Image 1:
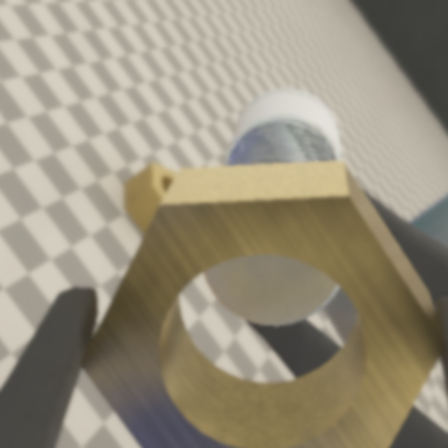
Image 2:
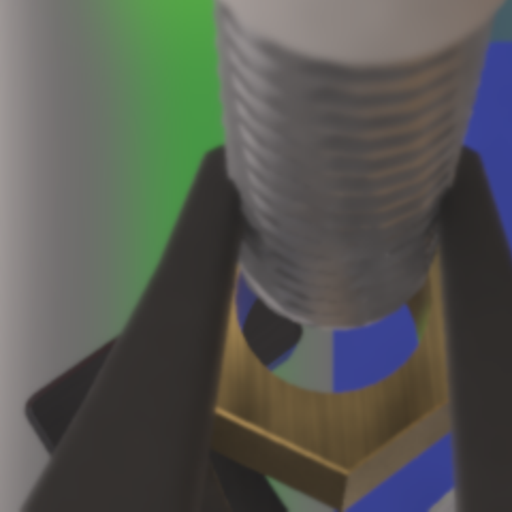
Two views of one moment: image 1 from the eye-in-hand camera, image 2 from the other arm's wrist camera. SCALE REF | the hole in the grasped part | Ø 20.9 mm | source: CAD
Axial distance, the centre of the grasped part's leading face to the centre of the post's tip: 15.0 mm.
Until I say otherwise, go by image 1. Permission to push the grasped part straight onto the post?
Yes. It's lined up and straight, so guide it straight on.
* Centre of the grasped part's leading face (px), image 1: (269, 298)
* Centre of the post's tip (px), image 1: (274, 257)
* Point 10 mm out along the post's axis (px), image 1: (271, 281)
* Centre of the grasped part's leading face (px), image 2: (333, 293)
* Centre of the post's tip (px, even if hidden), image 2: (336, 234)
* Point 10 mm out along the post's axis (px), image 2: (333, 273)
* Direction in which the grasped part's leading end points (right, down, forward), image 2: [0.09, -0.57, -0.82]
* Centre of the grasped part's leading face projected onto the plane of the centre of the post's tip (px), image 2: (338, 237)
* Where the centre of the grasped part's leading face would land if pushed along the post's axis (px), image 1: (273, 259)
